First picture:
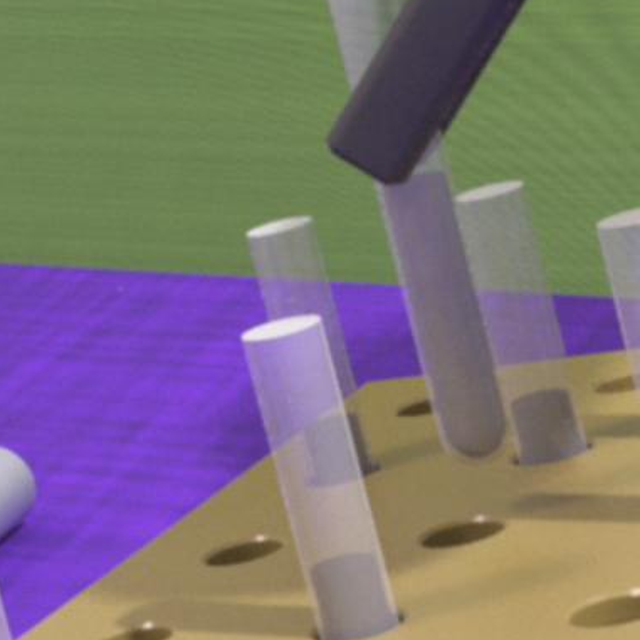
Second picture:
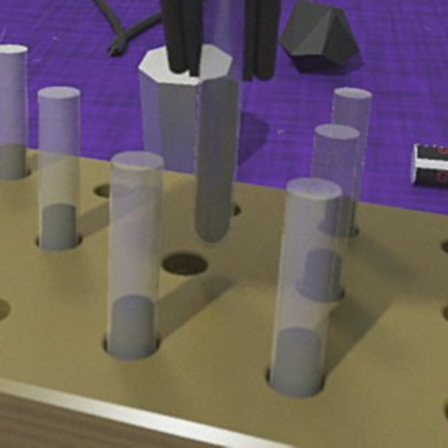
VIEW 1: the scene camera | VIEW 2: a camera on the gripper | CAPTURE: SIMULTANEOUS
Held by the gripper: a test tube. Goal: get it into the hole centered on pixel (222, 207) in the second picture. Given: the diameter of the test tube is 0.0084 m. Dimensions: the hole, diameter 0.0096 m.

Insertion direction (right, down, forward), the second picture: [-0.07, 0.96, 0.26]
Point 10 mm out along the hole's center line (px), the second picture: (224, 170)
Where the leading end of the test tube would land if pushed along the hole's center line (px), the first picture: (496, 513)
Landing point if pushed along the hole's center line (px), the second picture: (209, 272)
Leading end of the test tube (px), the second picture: (210, 244)
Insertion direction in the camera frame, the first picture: [0.27, 0.95, 0.16]
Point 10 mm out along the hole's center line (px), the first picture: (223, 472)
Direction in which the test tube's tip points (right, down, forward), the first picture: [0.27, 0.95, 0.16]
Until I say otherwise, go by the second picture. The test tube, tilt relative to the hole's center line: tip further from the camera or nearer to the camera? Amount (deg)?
0°
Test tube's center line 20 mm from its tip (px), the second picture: (216, 152)
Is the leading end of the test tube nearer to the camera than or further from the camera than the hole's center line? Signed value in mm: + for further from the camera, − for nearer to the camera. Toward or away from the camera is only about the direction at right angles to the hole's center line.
-31.1
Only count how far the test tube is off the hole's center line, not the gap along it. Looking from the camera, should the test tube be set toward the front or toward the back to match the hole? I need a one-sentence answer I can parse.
It should be set toward the back.
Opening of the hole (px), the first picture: (243, 550)
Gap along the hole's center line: 6.2 mm
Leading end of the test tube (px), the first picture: (484, 462)
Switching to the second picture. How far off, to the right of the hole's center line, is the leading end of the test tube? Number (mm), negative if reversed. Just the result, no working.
-2.0
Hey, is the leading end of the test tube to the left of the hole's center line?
Yes
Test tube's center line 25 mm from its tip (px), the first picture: (432, 256)
